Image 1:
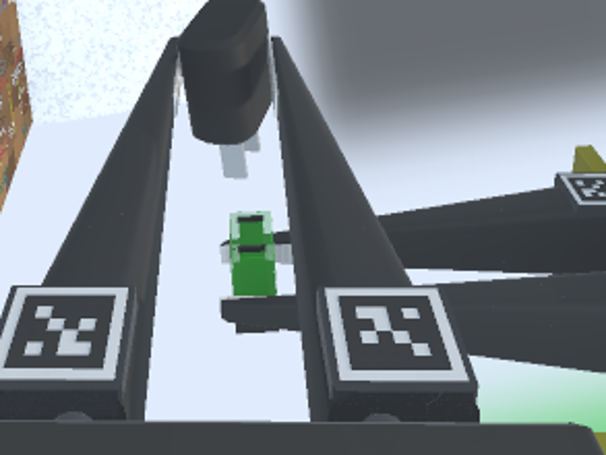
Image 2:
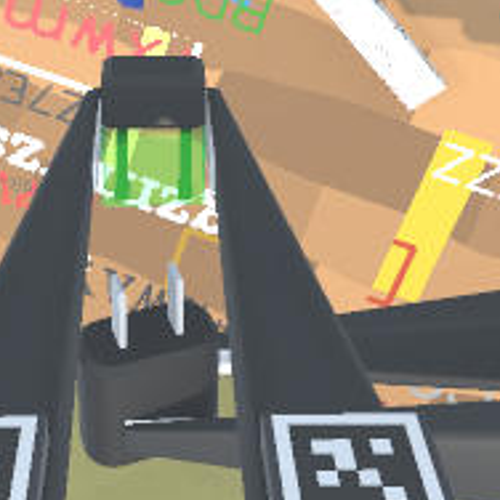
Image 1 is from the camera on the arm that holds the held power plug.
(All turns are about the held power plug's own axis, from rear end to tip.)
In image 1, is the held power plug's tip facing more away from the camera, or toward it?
Away
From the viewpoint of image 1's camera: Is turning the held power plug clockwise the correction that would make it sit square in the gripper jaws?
No
